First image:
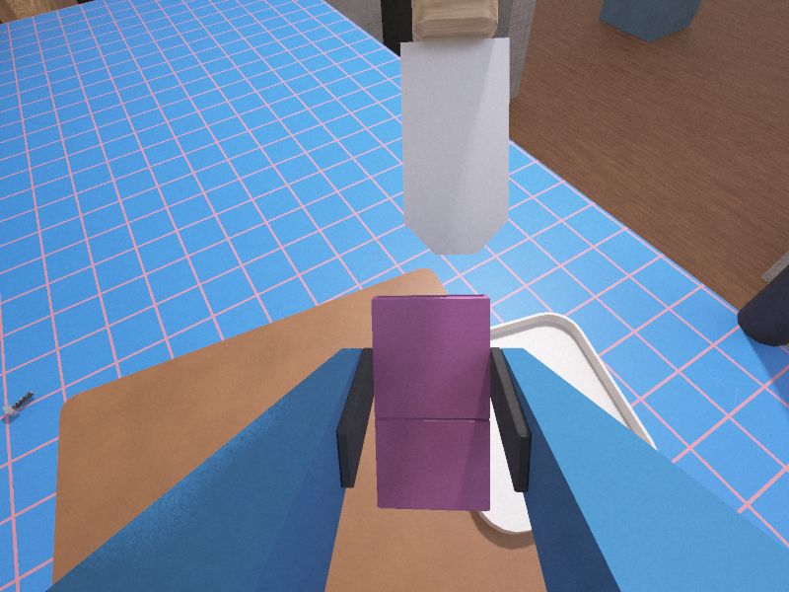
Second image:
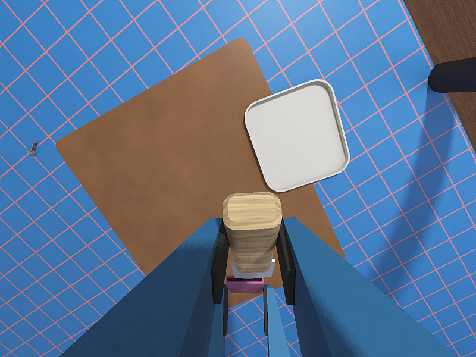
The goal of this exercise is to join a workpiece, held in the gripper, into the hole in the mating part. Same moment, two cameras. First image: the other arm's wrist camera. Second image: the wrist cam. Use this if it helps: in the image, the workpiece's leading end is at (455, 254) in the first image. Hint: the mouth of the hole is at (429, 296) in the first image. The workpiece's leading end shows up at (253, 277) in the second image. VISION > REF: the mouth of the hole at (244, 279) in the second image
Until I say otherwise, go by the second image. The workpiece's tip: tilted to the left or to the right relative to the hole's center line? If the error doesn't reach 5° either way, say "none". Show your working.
Tip at (253, 277)
50 mm back along its center line: (252, 261)
If it were straight, that would be at (252, 261)
The difference has a component of 0.0 px to the right
At about 1.78 px/mm, that's 0.0 / 1.78 = 0.0 mm
Its tail end leans asin(0.0 / 50) = 0° that way
Final answer: none
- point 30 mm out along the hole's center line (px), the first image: (428, 174)
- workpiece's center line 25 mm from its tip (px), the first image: (455, 150)
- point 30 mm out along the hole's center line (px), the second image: (243, 271)
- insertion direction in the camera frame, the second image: [0.06, 0.52, 0.85]
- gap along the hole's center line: 10.4 mm
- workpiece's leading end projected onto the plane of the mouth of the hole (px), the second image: (253, 280)
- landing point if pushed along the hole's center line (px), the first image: (456, 296)
